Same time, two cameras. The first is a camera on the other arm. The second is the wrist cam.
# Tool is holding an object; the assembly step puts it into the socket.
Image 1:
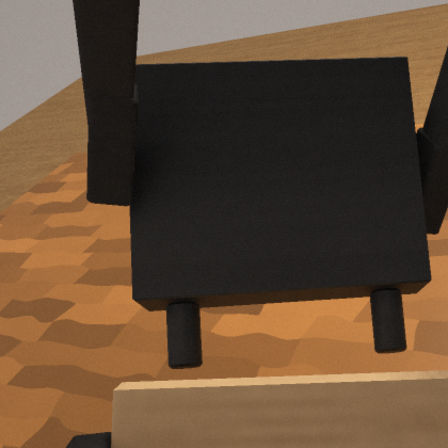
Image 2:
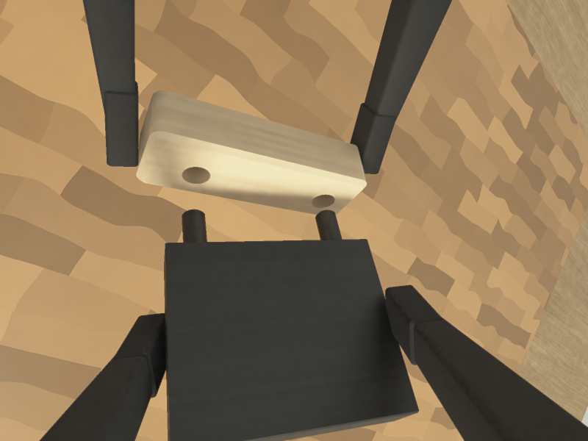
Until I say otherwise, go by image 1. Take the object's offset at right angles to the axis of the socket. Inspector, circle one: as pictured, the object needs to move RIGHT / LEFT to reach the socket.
Right

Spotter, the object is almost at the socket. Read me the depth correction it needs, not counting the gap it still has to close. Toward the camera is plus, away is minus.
+7.4 mm

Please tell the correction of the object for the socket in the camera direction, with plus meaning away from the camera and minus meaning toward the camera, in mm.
-7.4 mm

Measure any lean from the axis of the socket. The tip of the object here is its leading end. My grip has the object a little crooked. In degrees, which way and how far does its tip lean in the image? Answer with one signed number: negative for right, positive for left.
-3°
